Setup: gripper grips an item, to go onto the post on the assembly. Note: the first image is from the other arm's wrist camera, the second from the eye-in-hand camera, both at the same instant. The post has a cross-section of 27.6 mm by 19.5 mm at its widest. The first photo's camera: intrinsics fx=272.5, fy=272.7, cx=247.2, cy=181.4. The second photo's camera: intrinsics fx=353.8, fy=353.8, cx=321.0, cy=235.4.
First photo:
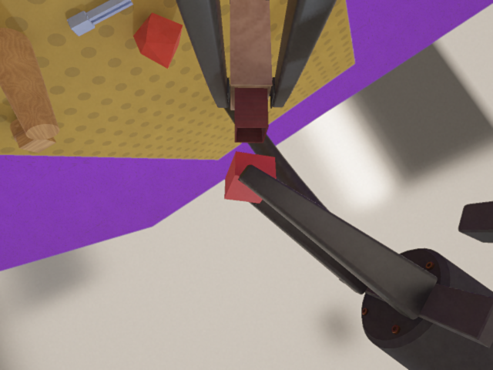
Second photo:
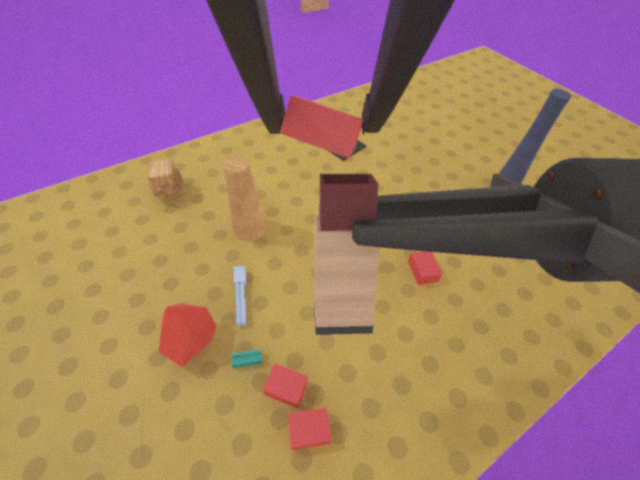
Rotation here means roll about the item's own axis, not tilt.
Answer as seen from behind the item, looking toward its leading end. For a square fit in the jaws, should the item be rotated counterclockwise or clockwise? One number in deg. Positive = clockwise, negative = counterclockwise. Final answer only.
-10
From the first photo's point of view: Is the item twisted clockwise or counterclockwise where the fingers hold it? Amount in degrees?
clockwise, 10°
